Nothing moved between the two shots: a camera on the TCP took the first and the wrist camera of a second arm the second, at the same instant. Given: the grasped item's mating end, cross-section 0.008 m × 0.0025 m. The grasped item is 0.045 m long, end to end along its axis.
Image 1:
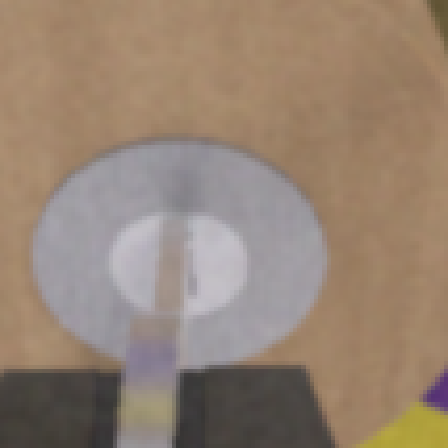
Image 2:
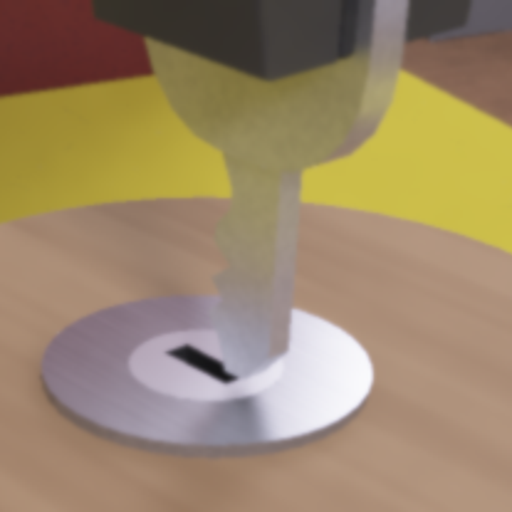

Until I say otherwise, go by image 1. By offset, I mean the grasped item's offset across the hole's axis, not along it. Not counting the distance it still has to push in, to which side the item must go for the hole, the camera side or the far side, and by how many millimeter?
To the far side, 5 mm.
